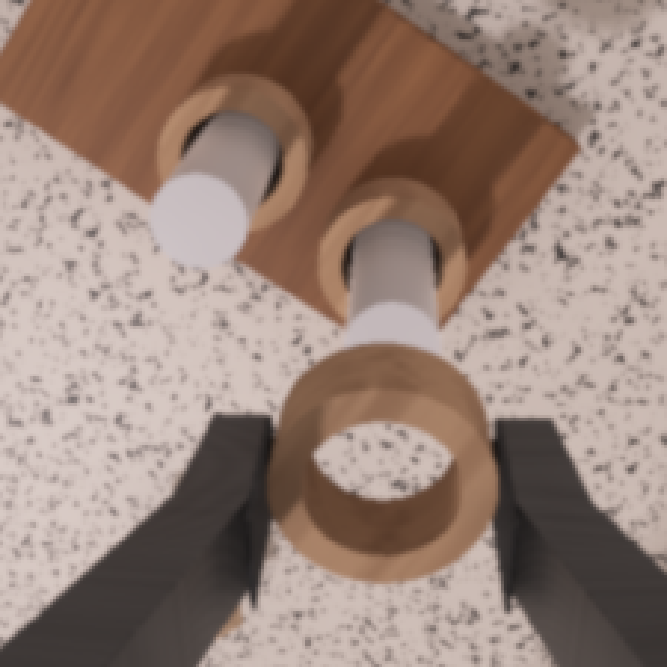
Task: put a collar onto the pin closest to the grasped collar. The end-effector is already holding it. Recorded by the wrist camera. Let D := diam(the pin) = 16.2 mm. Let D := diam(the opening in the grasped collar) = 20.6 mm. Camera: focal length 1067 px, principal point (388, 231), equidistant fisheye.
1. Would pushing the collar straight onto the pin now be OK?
Yes. It's lined up and straight, so guide it straight on.
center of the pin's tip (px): (392, 347)
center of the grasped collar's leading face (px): (383, 437)
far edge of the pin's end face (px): (391, 390)
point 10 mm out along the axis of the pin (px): (392, 373)
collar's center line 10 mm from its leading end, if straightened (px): (382, 475)
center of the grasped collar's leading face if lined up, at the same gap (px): (392, 443)
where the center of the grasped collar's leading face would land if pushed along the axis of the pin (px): (384, 342)
